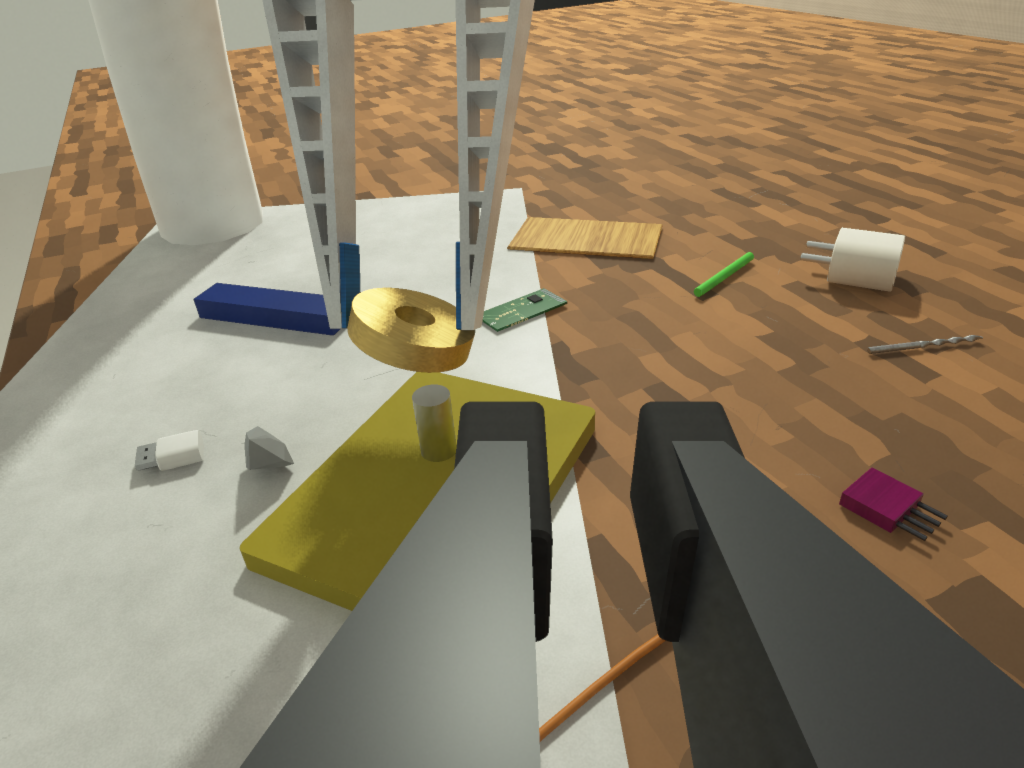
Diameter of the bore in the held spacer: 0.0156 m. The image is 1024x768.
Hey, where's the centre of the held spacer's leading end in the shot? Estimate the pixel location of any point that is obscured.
[409, 340]

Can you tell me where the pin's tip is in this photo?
[430, 395]

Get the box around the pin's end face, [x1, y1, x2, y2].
[412, 384, 449, 406]

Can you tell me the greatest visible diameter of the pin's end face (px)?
38 px

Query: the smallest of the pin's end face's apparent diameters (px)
21 px

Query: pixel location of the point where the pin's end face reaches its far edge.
[429, 384]

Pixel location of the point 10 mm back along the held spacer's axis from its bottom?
[414, 317]

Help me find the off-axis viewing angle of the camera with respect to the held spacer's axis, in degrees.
63.3 degrees

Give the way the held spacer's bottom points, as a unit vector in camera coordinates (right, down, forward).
[-0.28, 0.84, 0.46]

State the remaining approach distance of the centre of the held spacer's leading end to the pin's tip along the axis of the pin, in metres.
0.0230 m

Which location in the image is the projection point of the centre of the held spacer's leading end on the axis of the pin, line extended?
[423, 345]

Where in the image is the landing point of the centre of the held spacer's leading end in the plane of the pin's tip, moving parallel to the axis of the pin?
[416, 389]

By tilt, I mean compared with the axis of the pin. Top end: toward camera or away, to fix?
toward

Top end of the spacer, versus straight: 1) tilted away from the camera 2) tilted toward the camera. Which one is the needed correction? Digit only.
2

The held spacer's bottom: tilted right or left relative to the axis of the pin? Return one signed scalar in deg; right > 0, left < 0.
-20.2

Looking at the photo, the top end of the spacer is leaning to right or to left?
right

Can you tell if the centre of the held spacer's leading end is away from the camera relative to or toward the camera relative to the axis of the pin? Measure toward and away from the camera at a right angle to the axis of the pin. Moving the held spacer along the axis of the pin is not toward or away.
away

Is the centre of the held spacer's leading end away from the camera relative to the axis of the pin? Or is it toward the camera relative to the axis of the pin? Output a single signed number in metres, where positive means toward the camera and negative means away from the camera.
-0.0053

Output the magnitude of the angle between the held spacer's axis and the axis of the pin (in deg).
20.2 degrees

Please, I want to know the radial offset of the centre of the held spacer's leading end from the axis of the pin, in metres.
0.0074 m
